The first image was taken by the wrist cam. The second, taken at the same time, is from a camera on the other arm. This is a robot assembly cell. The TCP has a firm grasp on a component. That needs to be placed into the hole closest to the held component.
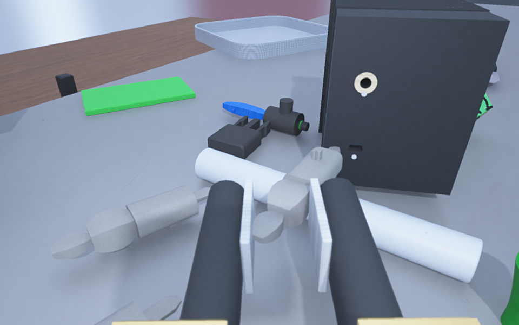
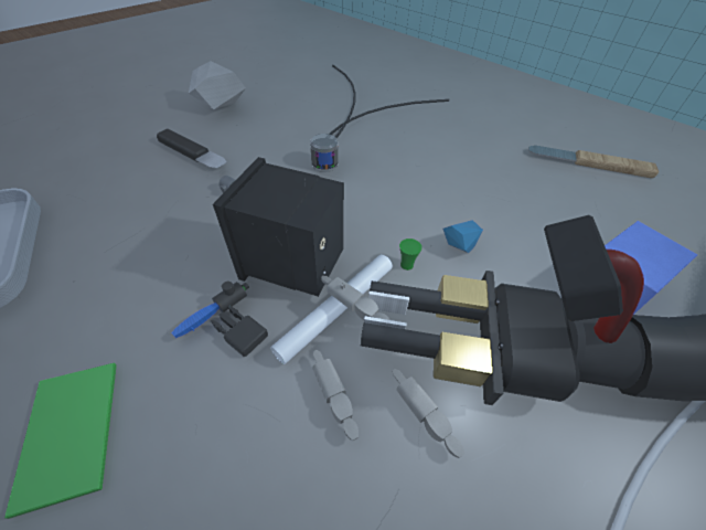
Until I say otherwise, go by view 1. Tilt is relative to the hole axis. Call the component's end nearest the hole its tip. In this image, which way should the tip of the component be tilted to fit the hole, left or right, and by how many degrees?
Left, 20.8 degrees

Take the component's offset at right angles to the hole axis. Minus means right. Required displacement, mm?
-7.6 mm

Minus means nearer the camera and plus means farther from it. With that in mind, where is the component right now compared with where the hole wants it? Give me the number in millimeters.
-1.5 mm

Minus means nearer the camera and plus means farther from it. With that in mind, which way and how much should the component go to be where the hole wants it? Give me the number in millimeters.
+1.5 mm
